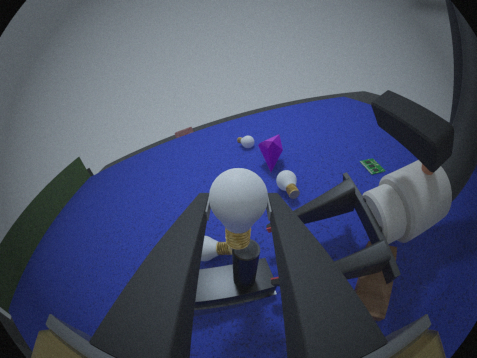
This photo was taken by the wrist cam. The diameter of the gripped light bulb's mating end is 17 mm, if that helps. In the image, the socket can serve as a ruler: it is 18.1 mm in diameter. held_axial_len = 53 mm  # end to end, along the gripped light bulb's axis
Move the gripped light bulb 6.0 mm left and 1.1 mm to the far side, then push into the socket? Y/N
No. That move goes the wrong way. Tilt the gripped light bulb's back end 2° to the near side, pivoting on its leading end. Shift the gripped light bulb 6.0 mm right and 1.1 mm to the far side. Then guide it straight in.
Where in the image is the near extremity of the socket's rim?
(246, 259)
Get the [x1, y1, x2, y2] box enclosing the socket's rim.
[233, 239, 258, 259]
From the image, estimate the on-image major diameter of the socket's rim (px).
24
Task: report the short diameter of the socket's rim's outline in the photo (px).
19
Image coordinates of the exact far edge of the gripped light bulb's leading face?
(238, 233)
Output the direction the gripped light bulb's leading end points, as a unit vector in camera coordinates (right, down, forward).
[-0.01, 0.88, 0.48]
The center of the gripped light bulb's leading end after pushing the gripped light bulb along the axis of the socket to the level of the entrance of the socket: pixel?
(237, 250)
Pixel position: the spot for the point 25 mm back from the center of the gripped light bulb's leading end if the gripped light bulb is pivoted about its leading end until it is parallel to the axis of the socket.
(237, 215)
